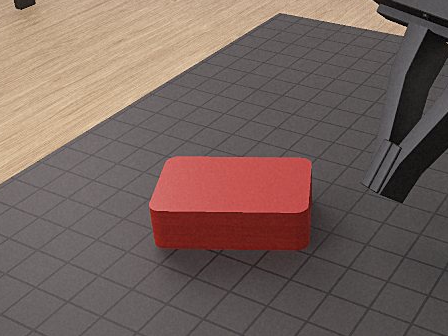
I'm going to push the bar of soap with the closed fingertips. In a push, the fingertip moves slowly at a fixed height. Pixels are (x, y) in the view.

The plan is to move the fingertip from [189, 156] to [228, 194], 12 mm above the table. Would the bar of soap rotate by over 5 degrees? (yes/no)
yes
